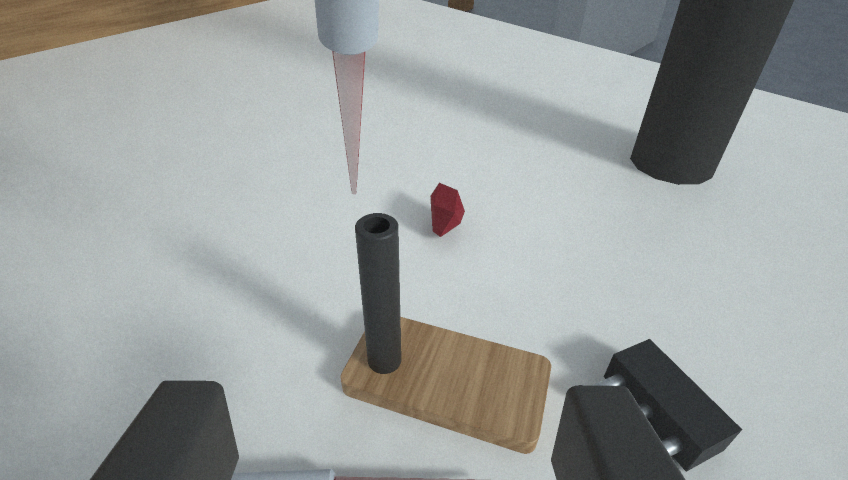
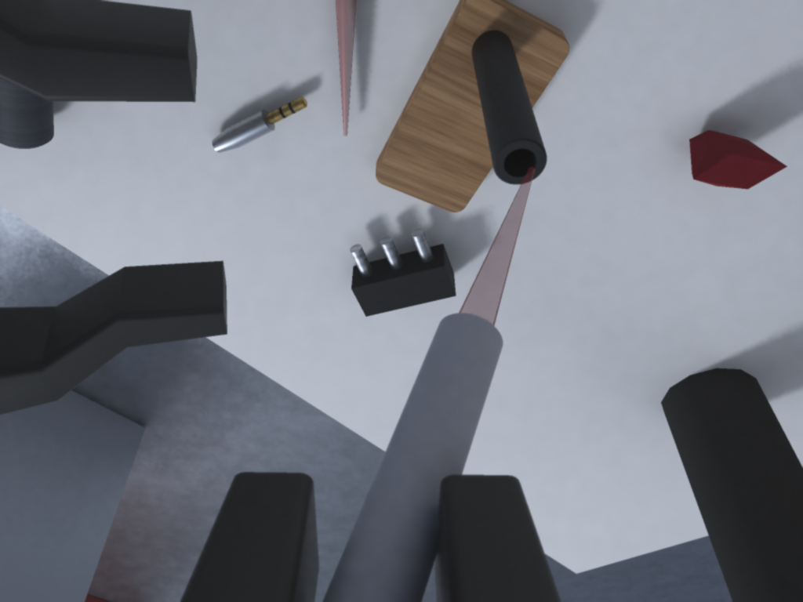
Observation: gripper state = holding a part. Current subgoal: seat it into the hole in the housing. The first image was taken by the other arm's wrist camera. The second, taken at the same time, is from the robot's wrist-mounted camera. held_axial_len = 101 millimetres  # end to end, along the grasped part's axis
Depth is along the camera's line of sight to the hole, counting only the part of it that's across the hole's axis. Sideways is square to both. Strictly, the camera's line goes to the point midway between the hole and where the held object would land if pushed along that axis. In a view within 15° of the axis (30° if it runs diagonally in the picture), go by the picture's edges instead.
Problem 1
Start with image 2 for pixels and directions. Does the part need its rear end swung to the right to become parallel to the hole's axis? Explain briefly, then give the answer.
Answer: Tip at [531, 169]
50 mm back along its center line: [462, 356]
If it were straight, that would be at [584, 362]
The difference has a component of 115.8 px to the left
At about 6.97 px/mm, that's 115.8 / 6.97 = 16.6 mm
Its rear end leans asin(16.6 / 50) = 19° that way, so its tip points to the right
Answer: Yes
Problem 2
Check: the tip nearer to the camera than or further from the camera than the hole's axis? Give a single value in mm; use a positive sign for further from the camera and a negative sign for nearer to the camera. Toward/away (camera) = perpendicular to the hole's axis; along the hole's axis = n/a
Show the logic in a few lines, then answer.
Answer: Image 2: tip at [531, 169], hole at [520, 163]
Image 1: tip at [353, 192], hole at [376, 225]
Let g be the gap along the axis, d the offset away from image 2's camera, and s the offset to the right in image 2
s ≈ 1.9 mm
In image 2 it looks 1.8 mm out along the axis: 0.55 g + 0.84 d - 0.01 s = 1.8
In image 1 it looks 8.5 mm out along the axis: 0.79 g + 0.22 d + 0.58 s = 8.5
Solving: g = 10.7 mm, d = -4.9 mm
Answer: -4.9
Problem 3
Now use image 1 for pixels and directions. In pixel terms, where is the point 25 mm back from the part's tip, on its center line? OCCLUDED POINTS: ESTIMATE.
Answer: [351, 121]
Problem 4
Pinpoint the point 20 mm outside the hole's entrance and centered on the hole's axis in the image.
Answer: [372, 159]
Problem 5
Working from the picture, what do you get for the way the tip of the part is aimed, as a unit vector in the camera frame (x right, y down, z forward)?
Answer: [-0.09, 0.50, 0.86]
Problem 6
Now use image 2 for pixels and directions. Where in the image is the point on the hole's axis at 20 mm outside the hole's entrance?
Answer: [534, 218]
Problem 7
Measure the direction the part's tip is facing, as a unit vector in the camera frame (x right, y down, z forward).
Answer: [0.34, -0.69, 0.64]
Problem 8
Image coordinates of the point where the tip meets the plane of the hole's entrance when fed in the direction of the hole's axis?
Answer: [524, 141]
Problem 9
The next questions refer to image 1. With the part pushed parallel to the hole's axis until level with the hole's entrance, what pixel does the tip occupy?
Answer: [357, 226]
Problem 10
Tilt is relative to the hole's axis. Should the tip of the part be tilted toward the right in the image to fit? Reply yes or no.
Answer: yes
